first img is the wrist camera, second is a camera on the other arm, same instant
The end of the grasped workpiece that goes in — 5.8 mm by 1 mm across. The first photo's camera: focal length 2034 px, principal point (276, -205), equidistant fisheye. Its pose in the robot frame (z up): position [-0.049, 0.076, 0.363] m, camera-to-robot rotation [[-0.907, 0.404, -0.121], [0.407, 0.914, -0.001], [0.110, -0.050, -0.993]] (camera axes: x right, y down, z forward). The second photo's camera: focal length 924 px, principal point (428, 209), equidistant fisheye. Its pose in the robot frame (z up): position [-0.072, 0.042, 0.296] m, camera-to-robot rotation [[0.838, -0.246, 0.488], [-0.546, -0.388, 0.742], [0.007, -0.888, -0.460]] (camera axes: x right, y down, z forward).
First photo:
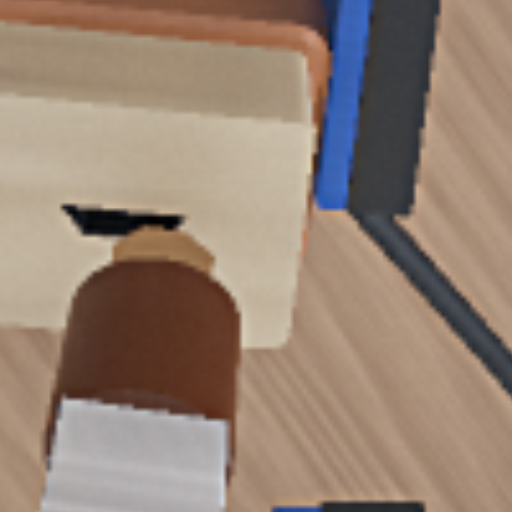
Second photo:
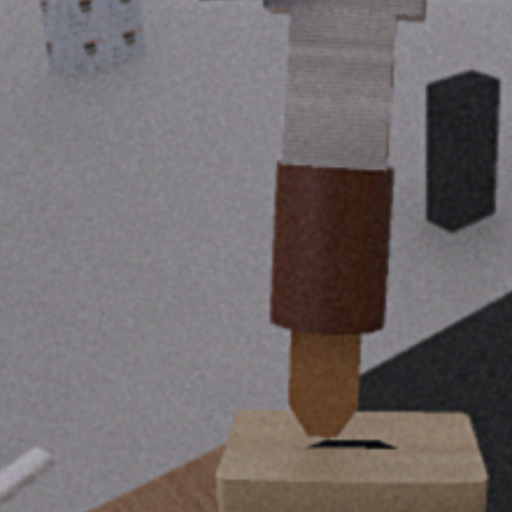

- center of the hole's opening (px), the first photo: (123, 224)
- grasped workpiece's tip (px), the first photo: (166, 232)
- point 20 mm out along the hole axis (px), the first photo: (107, 406)
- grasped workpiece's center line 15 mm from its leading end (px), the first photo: (148, 370)
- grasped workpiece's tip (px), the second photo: (322, 436)
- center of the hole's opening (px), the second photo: (352, 443)
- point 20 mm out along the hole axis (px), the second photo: (356, 211)
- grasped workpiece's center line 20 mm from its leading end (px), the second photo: (333, 201)
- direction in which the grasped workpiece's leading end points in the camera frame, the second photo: [-0.07, 0.99, 0.11]
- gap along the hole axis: 0.7 mm
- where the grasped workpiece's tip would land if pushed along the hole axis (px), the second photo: (322, 444)
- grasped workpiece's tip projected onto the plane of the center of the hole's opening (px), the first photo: (166, 226)
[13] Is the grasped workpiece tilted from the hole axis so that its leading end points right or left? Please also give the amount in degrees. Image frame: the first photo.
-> 2.2° right
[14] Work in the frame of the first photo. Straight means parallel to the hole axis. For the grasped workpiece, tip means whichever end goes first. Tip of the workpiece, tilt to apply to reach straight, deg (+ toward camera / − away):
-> -1.6°
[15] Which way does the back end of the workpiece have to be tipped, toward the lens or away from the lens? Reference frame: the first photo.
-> Toward the lens
